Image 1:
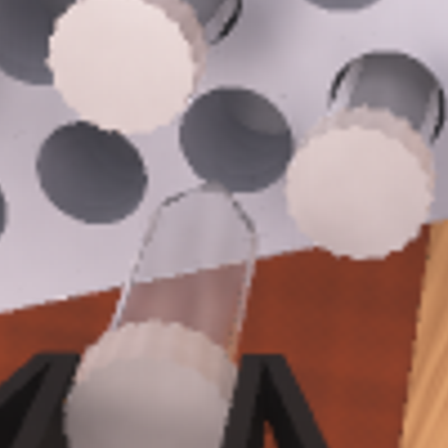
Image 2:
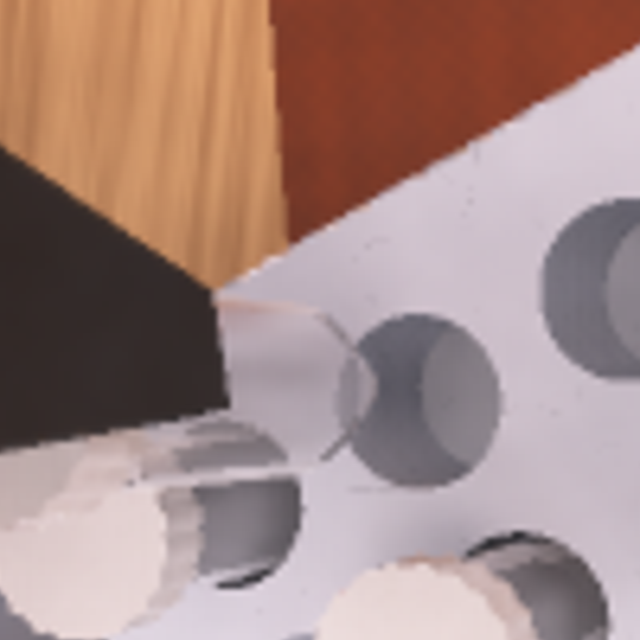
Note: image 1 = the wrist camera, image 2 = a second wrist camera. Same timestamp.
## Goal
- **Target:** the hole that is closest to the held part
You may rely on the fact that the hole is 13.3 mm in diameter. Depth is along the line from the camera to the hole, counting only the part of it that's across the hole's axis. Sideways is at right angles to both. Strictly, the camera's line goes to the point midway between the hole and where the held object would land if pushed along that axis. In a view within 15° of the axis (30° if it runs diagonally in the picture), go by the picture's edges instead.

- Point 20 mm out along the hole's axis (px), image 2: [310, 416]
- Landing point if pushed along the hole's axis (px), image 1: [236, 153]
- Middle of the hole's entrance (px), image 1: [236, 141]
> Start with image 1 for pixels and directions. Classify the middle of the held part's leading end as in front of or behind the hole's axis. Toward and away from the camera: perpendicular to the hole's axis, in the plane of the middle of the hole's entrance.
Behind
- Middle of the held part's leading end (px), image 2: [360, 387]
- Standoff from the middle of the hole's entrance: 10.8 mm
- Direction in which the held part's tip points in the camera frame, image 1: [0.00, -0.46, 0.89]
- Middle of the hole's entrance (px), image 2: [418, 401]
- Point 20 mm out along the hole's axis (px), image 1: [192, 217]
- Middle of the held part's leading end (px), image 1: [214, 193]
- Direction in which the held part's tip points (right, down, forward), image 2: [0.46, -0.01, 0.89]
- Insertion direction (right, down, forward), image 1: [0.10, -0.42, 0.90]
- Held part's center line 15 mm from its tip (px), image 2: [247, 389]
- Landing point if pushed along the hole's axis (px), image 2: [415, 381]
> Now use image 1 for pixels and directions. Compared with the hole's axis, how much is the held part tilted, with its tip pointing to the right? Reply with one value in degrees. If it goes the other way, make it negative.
-6.6
